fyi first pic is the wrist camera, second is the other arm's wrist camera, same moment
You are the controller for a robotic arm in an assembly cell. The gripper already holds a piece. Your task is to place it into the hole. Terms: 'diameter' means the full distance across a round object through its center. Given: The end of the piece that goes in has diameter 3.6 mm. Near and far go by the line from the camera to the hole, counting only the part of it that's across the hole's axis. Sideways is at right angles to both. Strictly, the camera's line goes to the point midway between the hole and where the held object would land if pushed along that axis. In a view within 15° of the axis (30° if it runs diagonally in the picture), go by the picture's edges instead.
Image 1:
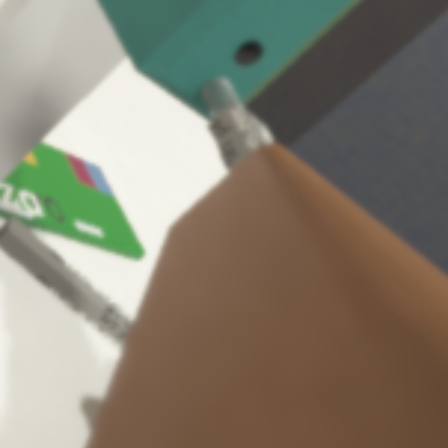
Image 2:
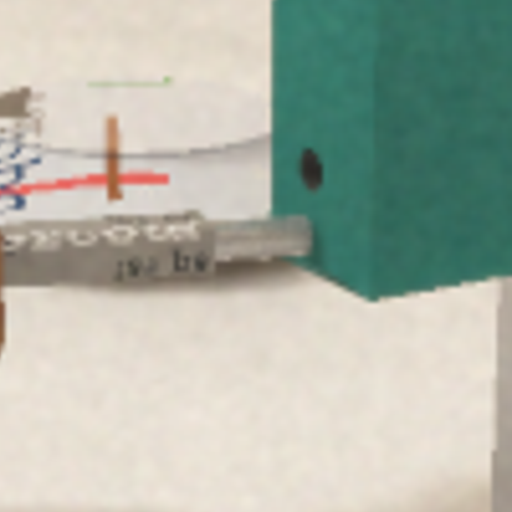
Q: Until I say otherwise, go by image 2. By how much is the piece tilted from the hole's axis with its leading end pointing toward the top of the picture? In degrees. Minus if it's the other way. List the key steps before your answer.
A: Leading end at (305, 234)
20 mm back along its center line: (90, 249)
If it were straight, that would be at (110, 266)
The difference has a component of 19.8 px toward the top of the picture
At about 11.41 px/mm, that's 19.8 / 11.41 = 1.7 mm
Its tail end leans asin(1.7 / 20) = 5° that way, so its leading end points toward the bottom of the picture
Final answer: -5
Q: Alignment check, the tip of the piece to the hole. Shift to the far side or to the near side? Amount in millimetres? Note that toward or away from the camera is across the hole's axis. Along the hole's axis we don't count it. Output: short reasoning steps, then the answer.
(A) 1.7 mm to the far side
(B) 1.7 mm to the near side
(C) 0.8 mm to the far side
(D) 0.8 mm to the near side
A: Image 2: leading end at (305, 234), hole at (310, 169)
Image 1: leading end at (216, 89), hole at (248, 53)
Let g be the gap along the axis, d the offset away from image 2's camera, and s the offset downward in image 2
s ≈ 5.8 mm
In image 2 it looks 1.3 mm out along the axis: 0.86 g + 0.51 d - 0.01 s = 1.3
In image 1 it looks 1.3 mm out along the axis: 0.69 g - 0.64 d + 0.35 s = 1.3
Solving: g = 0.6 mm, d = 1.7 mm
Final answer: B
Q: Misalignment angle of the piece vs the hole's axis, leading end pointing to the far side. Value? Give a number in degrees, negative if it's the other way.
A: -13
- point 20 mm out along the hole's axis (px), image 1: (332, 160)
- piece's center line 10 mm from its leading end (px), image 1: (237, 129)
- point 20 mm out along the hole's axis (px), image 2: (114, 198)
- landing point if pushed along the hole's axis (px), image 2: (311, 233)
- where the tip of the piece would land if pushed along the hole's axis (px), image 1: (214, 87)
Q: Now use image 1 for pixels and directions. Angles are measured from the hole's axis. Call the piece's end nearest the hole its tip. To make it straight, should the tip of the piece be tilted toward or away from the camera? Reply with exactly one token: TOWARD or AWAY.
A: TOWARD
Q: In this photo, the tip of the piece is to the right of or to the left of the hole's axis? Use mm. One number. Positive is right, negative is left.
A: -5.8
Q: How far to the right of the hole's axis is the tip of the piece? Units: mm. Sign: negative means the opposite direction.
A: -5.8
